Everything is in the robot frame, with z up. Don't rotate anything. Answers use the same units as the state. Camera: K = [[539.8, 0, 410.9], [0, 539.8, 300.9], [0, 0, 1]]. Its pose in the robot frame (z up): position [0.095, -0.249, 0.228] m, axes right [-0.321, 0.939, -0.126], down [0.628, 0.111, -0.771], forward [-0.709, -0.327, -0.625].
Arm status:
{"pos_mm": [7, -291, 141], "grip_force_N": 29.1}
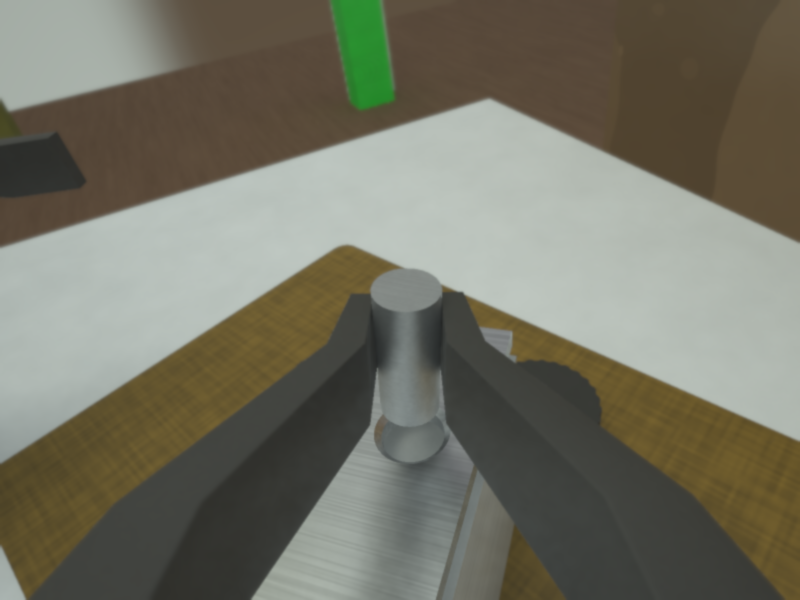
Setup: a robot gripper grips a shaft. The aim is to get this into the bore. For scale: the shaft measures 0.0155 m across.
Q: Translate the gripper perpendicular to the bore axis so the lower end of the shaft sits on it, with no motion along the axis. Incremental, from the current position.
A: [1, -1, 0]
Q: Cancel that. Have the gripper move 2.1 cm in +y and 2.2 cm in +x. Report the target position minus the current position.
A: [22, 21, 0]
